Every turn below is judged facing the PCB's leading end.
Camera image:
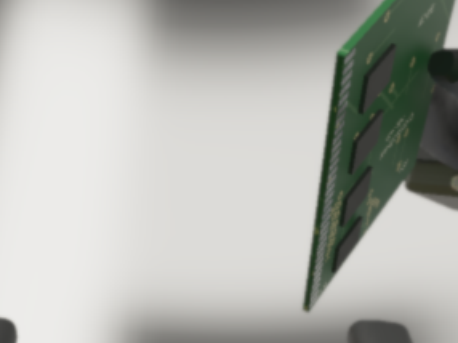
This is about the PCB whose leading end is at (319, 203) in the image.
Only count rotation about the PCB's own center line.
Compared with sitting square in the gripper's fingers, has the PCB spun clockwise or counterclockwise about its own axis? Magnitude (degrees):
Clockwise, 17 degrees

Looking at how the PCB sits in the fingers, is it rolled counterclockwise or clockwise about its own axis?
Clockwise
